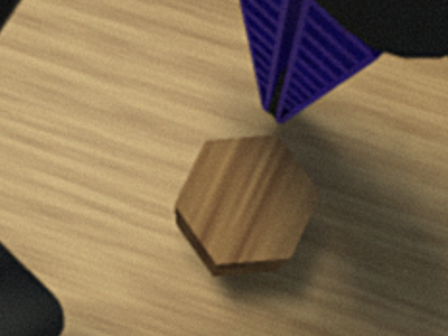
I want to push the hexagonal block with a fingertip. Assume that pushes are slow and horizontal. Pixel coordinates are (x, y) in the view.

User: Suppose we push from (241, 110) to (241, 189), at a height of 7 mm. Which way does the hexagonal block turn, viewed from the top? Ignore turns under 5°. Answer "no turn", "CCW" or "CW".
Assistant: no turn

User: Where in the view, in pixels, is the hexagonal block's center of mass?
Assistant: (243, 210)

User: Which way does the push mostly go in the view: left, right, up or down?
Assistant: down
